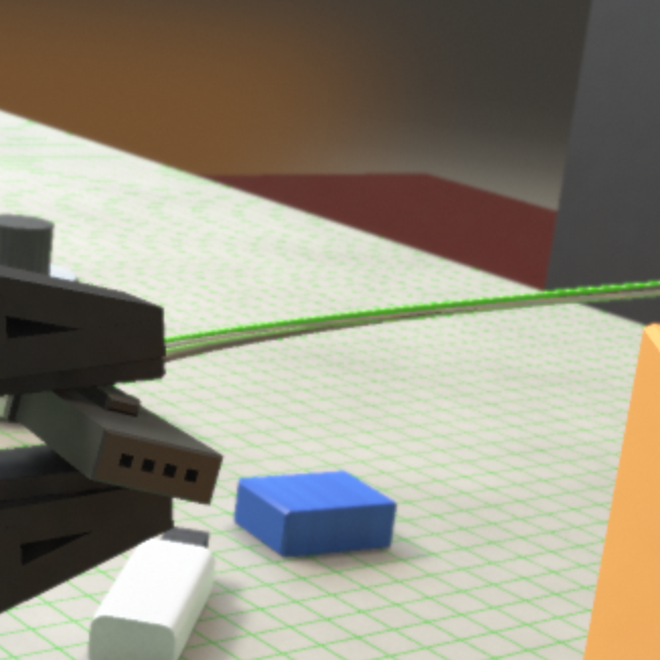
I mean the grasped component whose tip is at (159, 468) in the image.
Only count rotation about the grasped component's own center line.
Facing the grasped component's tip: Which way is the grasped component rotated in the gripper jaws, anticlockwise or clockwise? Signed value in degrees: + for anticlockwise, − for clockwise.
-19
